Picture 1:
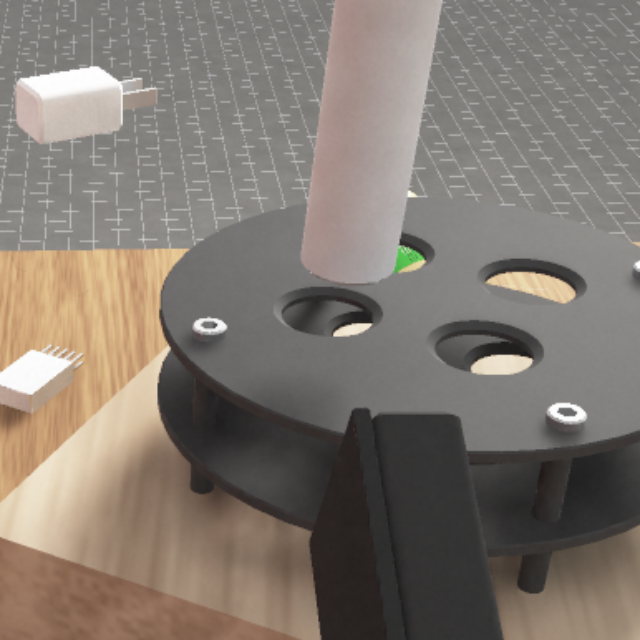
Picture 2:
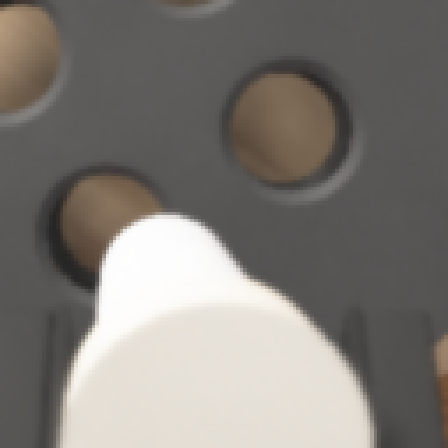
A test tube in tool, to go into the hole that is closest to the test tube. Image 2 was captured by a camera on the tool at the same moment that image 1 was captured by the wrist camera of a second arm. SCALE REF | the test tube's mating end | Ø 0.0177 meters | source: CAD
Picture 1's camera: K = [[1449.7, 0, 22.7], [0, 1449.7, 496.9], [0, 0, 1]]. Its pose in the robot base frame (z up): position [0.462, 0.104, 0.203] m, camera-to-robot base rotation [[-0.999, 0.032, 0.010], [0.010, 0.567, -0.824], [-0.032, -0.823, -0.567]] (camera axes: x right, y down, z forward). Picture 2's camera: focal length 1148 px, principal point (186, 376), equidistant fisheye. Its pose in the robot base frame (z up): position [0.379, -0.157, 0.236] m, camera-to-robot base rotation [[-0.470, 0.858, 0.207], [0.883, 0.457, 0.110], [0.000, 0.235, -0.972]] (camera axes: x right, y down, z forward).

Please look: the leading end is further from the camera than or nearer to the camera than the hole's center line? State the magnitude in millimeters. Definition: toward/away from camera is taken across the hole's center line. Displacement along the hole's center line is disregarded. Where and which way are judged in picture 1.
10 mm nearer
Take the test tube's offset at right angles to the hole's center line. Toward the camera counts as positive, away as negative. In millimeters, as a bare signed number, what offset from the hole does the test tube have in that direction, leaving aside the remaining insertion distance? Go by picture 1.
10
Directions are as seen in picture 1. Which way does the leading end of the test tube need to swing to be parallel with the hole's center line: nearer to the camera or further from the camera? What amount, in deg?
2.2 degrees nearer
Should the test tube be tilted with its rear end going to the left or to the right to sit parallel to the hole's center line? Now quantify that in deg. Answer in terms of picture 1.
2.6 degrees left
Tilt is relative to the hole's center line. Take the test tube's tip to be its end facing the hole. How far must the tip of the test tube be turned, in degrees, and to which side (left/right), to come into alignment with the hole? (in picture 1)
2.6 degrees, right
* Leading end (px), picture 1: (346, 265)
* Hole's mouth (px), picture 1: (327, 310)
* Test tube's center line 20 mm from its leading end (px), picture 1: (362, 167)
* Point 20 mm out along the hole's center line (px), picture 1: (336, 218)
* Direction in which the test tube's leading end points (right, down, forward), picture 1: [0.00, 0.80, 0.61]
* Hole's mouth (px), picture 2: (106, 237)
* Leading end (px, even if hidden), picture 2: (166, 280)
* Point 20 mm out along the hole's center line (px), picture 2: (96, 254)
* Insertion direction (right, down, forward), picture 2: [0.00, -0.23, 0.97]
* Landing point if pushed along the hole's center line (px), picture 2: (168, 265)
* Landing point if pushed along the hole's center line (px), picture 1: (339, 334)
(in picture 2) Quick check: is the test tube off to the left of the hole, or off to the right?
It's off to the right.
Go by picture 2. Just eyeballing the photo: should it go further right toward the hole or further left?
It should go further left.
